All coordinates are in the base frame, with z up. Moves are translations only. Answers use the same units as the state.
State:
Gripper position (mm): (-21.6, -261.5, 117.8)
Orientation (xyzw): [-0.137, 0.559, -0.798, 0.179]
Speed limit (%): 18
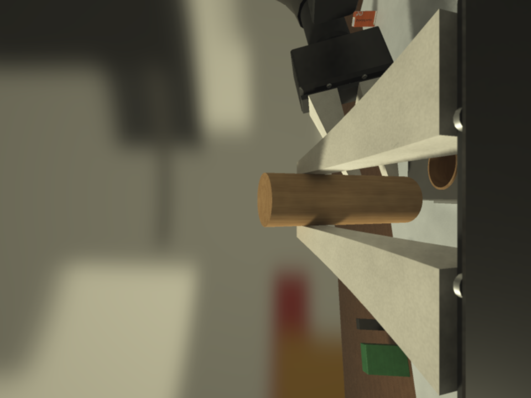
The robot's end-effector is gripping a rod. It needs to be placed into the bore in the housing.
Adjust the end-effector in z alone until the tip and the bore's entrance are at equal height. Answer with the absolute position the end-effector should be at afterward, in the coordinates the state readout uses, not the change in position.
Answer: (-21.6, -261.5, 91.5)
